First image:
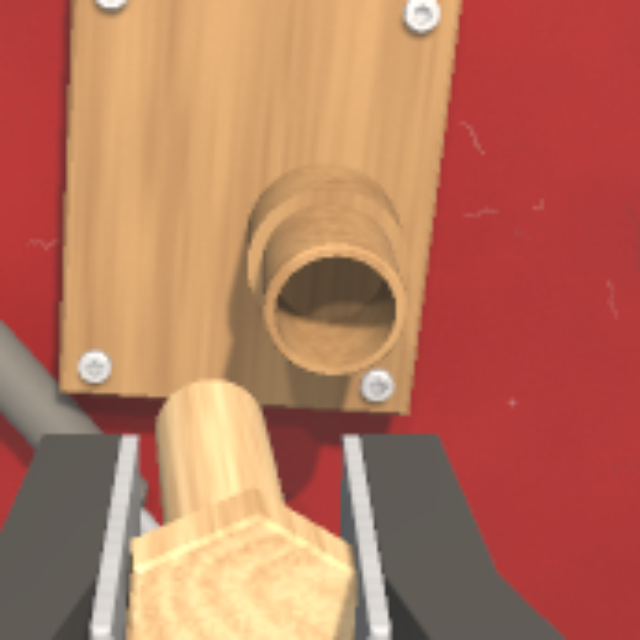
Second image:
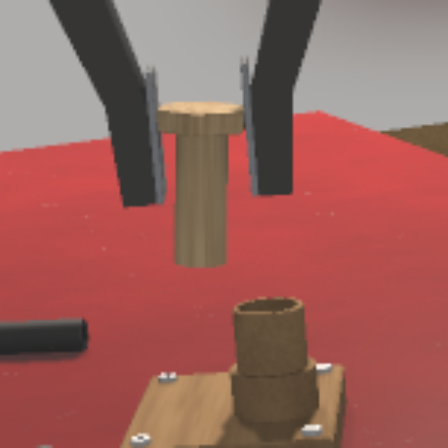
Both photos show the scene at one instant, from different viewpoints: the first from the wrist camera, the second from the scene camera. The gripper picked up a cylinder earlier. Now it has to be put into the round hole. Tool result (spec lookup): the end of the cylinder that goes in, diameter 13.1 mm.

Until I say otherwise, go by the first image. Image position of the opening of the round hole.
[335, 312]
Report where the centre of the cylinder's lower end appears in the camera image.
[210, 428]
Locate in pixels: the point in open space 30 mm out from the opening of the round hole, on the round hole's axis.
[353, 425]
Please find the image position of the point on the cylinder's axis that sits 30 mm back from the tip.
[233, 573]
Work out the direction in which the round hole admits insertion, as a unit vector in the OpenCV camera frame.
[0.00, -0.33, 0.94]
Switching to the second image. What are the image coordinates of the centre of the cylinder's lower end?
[200, 262]
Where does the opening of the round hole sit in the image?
[267, 305]
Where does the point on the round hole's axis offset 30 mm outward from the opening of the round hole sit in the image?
[258, 192]
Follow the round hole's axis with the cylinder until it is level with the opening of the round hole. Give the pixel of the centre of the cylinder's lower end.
[205, 318]
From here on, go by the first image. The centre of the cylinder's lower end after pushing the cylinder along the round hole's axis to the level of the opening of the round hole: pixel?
[212, 373]
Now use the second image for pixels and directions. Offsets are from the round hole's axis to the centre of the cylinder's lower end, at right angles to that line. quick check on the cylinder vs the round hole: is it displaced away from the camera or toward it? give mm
toward the camera, 8 mm
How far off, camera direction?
8 mm too close to the camera.
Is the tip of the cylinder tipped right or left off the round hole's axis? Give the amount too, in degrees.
Left, 6°
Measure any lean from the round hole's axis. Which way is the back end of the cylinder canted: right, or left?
It's canted right.
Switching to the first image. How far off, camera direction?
8 mm too far from the camera.
